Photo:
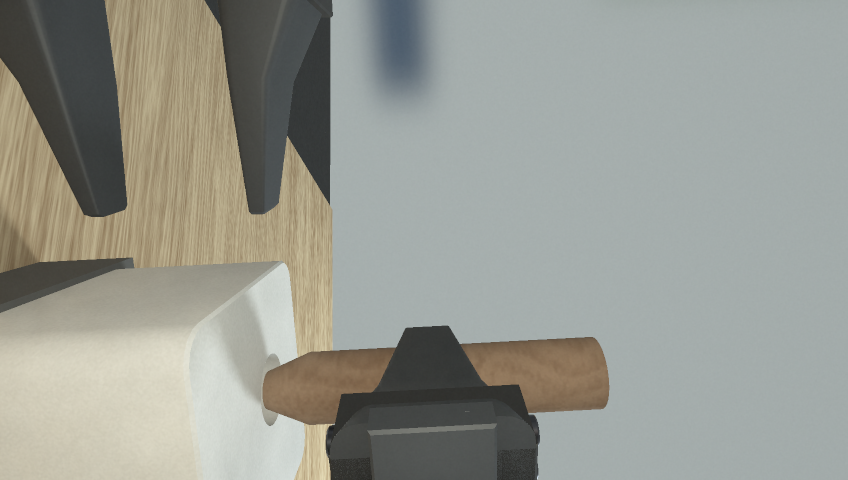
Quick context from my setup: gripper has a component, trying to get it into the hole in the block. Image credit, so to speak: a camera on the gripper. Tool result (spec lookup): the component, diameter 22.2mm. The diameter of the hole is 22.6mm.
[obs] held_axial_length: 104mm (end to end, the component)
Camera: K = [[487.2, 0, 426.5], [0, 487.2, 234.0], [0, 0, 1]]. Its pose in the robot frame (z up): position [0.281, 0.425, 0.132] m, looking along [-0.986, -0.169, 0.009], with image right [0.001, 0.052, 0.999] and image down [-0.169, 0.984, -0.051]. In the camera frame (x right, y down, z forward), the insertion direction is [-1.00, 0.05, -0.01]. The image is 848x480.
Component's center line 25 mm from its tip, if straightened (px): (347, 385)
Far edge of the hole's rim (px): (282, 388)
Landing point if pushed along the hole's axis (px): (268, 389)

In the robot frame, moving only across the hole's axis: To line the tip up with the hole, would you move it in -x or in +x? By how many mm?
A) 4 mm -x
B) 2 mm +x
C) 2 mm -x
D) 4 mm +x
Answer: A
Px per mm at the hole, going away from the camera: 1.0

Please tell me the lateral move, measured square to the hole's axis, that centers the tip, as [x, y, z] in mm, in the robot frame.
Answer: [-4.4, 0.3, 0.0]

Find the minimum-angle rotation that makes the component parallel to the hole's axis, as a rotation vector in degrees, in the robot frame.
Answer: [0, 0, 0]
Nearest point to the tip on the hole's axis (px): (272, 388)
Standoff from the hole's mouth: 0 mm
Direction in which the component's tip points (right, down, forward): [-1.00, 0.05, -0.01]

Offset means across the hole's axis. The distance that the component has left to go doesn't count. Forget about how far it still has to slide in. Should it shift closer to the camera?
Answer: No

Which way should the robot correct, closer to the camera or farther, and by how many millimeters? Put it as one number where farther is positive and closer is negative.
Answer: +4 mm
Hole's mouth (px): (272, 388)
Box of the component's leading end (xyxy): [262, 370, 274, 409]

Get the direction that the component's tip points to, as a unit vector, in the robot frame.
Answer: [0.00, 0.00, -1.00]

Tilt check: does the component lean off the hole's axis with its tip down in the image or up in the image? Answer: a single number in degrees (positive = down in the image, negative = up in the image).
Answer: 0

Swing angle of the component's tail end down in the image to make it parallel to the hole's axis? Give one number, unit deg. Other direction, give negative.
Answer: 0
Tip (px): (268, 389)
